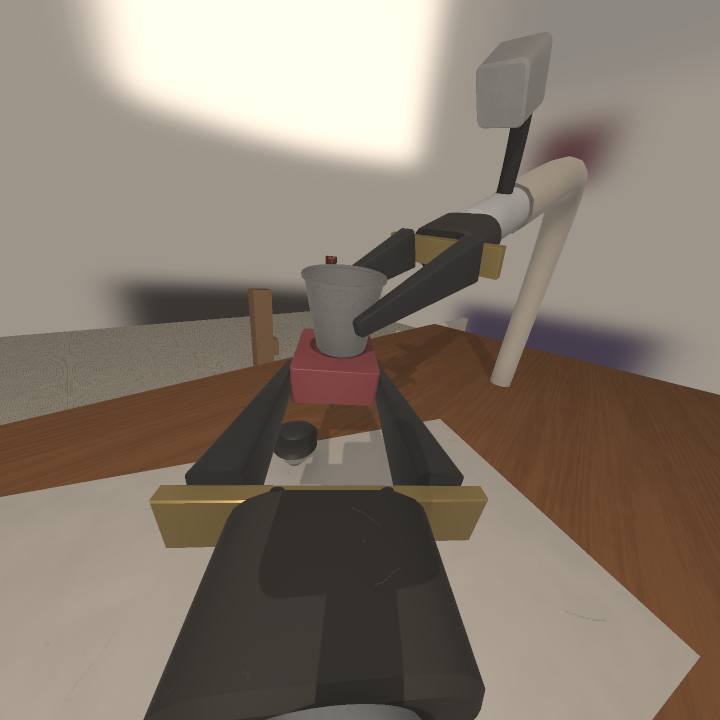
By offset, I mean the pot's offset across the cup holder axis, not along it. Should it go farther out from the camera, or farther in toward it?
Farther out from the camera, 3.8 mm.
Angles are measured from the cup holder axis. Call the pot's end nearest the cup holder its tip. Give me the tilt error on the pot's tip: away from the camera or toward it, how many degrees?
Away from the camera, 4°
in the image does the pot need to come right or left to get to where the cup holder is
left
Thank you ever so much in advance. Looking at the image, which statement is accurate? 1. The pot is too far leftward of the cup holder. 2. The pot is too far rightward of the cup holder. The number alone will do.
2
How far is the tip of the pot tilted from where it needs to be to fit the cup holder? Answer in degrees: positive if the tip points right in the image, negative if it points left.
+2°
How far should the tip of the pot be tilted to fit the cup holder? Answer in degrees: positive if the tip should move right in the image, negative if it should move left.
-2°
